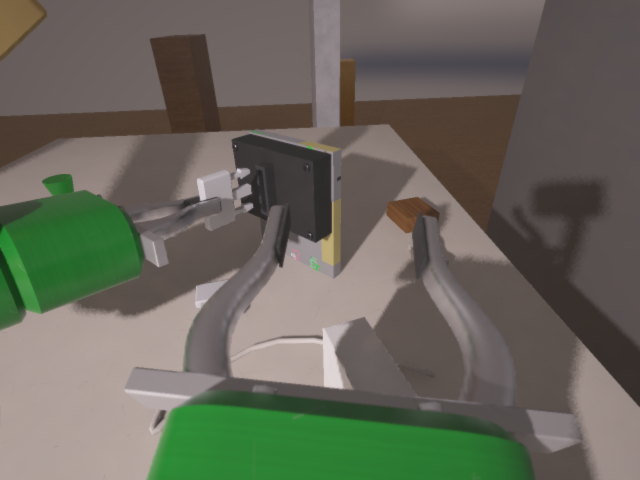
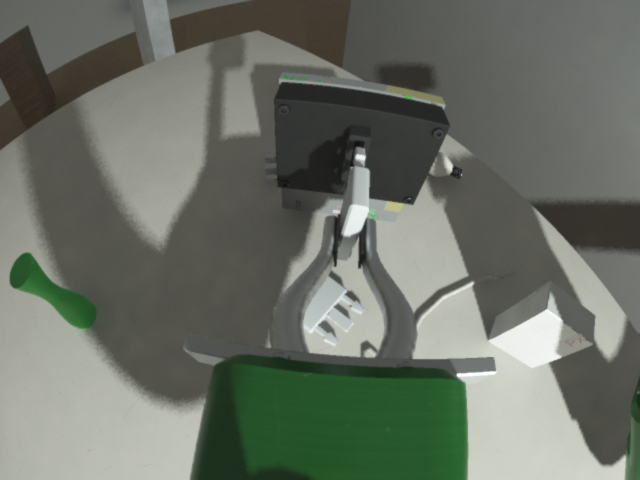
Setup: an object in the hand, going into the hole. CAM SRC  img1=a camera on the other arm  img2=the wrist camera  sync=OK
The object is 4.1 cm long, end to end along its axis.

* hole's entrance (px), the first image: [262, 191]
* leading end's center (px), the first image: [249, 188]
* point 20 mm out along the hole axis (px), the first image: [243, 200]
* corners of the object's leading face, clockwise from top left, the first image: [245, 167], [249, 169], [253, 208], [249, 206]
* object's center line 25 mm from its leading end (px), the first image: [222, 198]
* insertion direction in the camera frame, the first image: [0.66, -0.41, 0.62]
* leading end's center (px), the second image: [353, 172]
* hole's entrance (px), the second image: [354, 166]
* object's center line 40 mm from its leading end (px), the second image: [349, 235]
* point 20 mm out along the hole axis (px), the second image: [353, 192]
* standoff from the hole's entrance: 11.4 mm
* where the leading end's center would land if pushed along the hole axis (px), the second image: [354, 157]
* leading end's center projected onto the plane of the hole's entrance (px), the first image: [260, 183]
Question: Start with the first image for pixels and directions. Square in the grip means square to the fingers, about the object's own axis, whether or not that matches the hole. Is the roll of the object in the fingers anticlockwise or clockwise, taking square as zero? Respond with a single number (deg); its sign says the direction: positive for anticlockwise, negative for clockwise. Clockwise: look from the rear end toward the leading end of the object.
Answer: -7
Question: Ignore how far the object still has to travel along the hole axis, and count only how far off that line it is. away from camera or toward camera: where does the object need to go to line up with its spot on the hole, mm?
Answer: away from camera, 1.9 mm
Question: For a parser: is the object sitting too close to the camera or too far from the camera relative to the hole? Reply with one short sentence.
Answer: It is too close to the camera.
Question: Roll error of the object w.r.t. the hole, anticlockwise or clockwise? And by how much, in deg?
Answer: clockwise, 2°
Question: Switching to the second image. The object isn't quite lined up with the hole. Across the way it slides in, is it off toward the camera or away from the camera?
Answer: toward
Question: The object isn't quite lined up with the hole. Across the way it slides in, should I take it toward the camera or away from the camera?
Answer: away
